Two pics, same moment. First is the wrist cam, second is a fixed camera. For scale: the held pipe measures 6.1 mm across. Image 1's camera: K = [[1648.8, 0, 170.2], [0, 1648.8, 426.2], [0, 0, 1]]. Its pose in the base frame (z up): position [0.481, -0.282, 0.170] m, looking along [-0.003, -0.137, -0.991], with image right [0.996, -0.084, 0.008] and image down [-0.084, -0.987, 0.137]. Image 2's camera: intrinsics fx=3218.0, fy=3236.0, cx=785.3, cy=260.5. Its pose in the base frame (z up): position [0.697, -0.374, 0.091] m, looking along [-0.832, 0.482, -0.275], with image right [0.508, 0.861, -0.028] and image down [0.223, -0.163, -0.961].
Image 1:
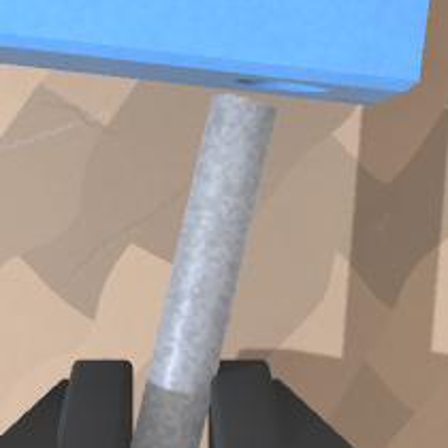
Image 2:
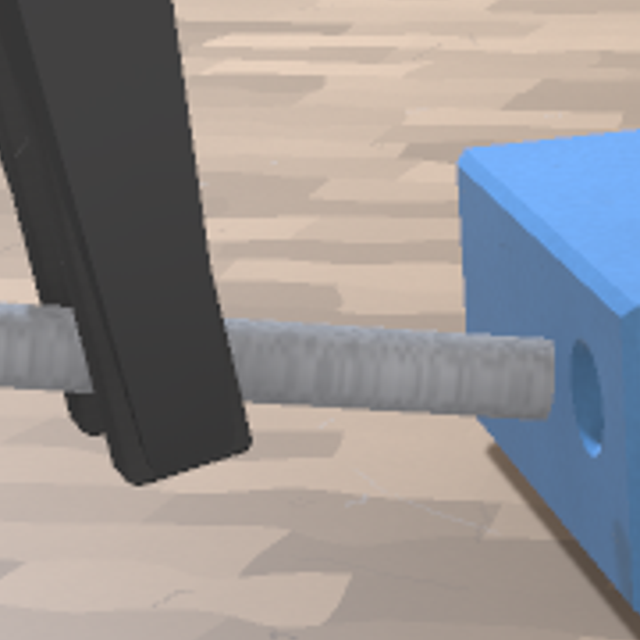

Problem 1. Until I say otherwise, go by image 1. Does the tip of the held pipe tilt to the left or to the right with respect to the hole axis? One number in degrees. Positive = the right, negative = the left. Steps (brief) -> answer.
Tip at (244, 104)
30 mm back along its center line: (170, 425)
If it were straight, that would be at (207, 428)
The difference has a component of 35.8 px to the left
At about 10.85 px/mm, that's 35.8 / 10.85 = 3.3 mm
Its tail end leans asin(3.3 / 30) = 6° that way, so its tip points to the right
Answer: 6
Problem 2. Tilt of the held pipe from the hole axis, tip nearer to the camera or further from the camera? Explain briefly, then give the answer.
If it were straight, the held pipe would be seen about 87° from end-on
It's seen about 77° from end-on
Its tail end leans 87 - 77 = 10° nearer to the camera, so its tip points further from the camera
Answer: Further
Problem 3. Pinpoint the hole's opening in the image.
(280, 85)
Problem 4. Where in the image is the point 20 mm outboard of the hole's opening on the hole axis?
(254, 303)
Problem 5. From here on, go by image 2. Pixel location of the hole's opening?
(586, 397)
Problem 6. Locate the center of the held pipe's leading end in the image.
(547, 379)
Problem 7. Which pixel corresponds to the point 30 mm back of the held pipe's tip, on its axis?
(140, 354)
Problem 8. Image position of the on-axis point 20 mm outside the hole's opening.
(320, 433)
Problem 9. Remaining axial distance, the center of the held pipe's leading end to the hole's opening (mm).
2.1 mm
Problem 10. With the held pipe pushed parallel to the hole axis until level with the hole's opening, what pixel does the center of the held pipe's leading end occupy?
(575, 376)
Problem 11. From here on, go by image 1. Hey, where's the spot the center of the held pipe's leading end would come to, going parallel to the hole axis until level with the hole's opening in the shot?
(247, 81)
